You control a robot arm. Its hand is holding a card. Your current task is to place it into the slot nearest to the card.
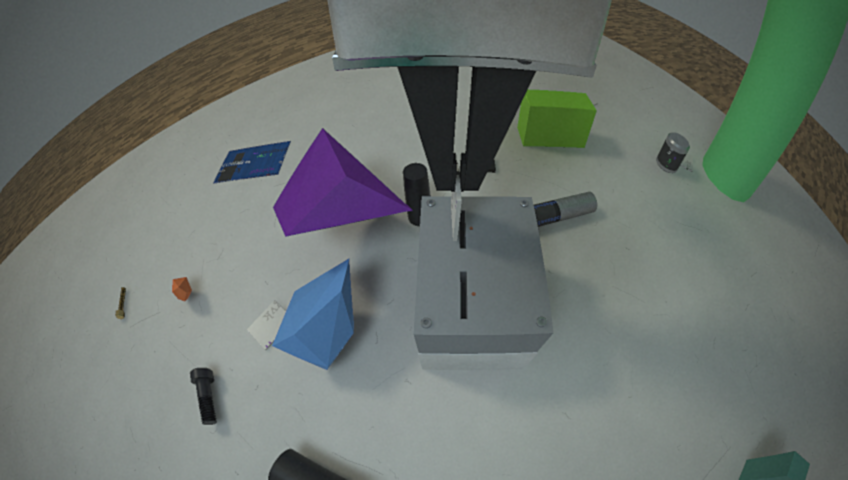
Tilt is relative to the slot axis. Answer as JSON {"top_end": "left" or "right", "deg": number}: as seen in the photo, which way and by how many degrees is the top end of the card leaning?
{"top_end": "right", "deg": 3}

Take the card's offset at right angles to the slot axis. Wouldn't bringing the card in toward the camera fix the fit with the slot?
Yes

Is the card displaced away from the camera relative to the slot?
Yes

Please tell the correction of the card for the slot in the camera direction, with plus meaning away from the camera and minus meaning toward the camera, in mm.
-2.1 mm

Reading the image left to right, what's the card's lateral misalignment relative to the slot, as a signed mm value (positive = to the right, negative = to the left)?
-4.7 mm

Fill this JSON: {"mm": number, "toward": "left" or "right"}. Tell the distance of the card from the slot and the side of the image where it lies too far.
{"mm": 4.7, "toward": "left"}
